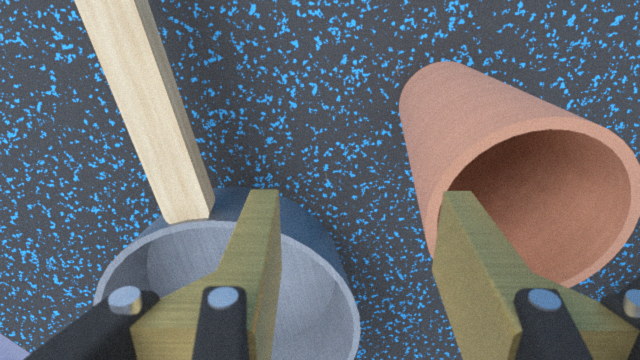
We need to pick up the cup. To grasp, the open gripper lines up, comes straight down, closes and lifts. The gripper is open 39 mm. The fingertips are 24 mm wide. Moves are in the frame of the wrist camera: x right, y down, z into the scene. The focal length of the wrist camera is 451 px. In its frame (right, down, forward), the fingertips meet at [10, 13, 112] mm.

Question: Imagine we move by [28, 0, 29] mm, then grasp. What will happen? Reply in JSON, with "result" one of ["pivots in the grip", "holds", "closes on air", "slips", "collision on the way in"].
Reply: {"result": "holds"}

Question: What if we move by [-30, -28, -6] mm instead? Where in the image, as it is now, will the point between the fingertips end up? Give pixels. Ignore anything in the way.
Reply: [232, 116]

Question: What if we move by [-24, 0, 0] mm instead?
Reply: [262, 232]

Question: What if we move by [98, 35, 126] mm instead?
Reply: [524, 270]
